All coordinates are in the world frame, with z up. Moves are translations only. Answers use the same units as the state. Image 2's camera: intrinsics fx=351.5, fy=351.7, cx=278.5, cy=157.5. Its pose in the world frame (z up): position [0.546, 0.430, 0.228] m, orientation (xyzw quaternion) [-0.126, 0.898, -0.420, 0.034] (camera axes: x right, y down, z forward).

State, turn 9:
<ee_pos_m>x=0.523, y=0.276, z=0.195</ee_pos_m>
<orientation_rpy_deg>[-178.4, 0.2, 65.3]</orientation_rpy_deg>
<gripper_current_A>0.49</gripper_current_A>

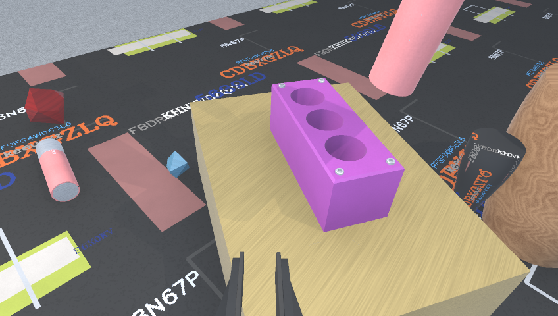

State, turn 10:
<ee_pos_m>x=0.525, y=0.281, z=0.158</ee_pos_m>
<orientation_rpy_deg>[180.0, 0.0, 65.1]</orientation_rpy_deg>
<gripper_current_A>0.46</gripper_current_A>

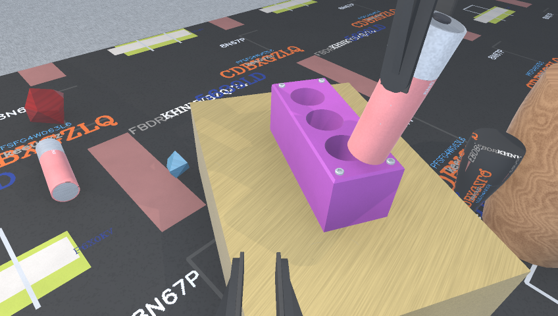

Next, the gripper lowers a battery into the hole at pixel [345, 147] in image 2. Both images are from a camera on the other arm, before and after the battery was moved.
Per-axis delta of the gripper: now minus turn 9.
x=0.002, y=0.005, z=-0.037

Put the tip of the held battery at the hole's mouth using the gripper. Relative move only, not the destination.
x=0.011, y=-0.005, z=-0.004

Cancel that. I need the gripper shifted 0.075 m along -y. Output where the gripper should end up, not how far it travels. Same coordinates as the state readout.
x=0.525, y=0.206, z=0.158
